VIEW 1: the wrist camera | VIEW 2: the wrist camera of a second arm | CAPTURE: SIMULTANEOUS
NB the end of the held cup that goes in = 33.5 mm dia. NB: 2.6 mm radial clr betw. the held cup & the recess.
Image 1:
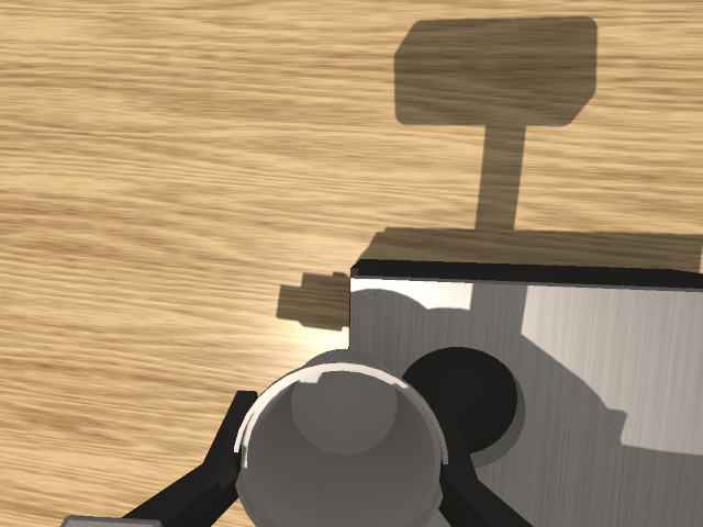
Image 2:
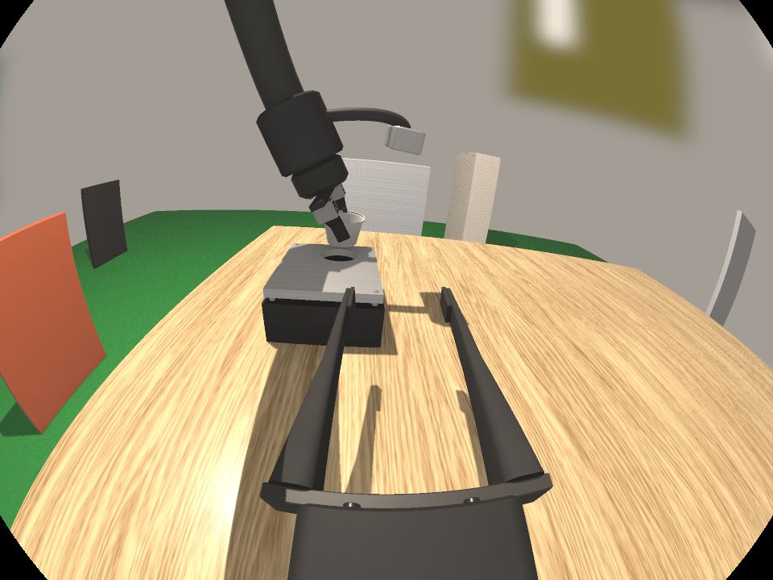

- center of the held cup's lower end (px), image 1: (344, 403)
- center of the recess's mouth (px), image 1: (458, 409)
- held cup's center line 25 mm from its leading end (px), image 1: (341, 453)
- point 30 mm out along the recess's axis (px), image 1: (480, 475)
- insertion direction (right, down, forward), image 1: [0.12, -0.10, 0.99]
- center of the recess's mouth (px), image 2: (339, 254)
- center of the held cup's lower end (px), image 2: (342, 241)
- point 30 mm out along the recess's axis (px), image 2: (340, 226)
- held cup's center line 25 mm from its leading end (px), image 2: (343, 220)
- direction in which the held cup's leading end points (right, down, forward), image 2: [-0.12, 0.85, 0.51]
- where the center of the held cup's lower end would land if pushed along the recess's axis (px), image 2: (341, 245)
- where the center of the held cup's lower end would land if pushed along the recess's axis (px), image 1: (346, 396)

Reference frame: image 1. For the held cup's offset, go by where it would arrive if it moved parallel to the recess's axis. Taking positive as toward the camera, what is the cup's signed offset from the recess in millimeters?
+3.3 mm

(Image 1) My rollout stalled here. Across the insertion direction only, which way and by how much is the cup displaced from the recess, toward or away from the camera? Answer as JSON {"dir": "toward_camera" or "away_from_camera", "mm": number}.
{"dir": "toward_camera", "mm": 3.3}

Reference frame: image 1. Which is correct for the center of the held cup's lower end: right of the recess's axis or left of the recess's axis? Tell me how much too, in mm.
left, 33.9 mm

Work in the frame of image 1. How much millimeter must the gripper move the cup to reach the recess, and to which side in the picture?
33.9 mm to the right

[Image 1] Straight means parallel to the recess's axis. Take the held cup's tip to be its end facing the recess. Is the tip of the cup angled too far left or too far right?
Too far left

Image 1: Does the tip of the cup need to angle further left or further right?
Further right

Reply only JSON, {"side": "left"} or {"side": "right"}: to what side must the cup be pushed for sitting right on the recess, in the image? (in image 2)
{"side": "left"}

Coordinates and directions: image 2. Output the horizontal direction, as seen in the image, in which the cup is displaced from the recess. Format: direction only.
right
